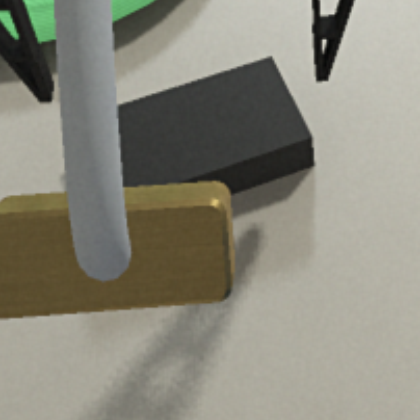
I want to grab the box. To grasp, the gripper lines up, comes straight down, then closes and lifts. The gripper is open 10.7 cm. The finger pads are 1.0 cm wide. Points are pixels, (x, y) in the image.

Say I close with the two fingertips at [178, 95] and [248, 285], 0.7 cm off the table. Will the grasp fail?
No.
